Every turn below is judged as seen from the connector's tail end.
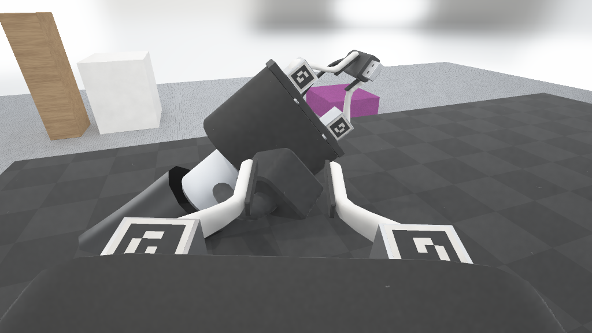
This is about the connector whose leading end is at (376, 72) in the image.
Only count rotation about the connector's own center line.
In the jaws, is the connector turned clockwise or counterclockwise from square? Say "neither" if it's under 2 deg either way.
Clockwise
